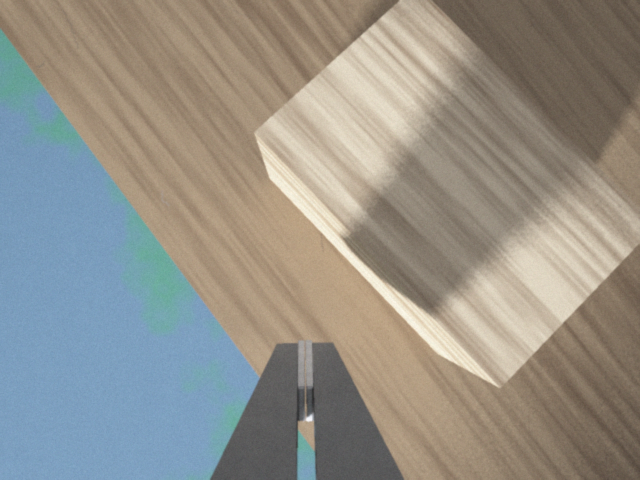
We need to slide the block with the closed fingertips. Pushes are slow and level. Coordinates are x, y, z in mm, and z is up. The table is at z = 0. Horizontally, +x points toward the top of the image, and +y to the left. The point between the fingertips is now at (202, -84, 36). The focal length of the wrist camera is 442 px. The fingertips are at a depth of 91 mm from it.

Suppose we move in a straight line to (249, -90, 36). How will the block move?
It slides, and turns clockwise by about 25° (seen from above).
